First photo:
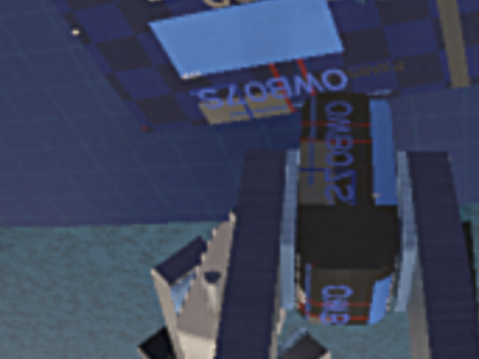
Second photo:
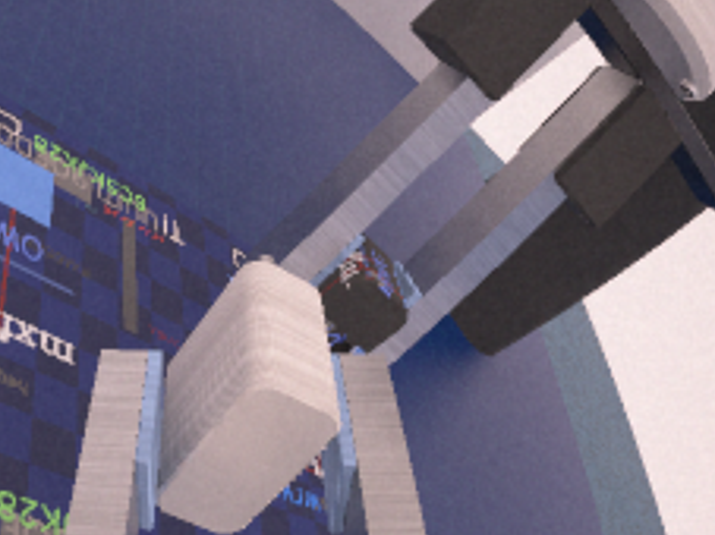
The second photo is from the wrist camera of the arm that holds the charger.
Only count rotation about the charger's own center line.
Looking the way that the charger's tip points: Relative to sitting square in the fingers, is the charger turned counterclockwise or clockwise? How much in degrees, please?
30 deg clockwise
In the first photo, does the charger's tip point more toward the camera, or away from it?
Toward
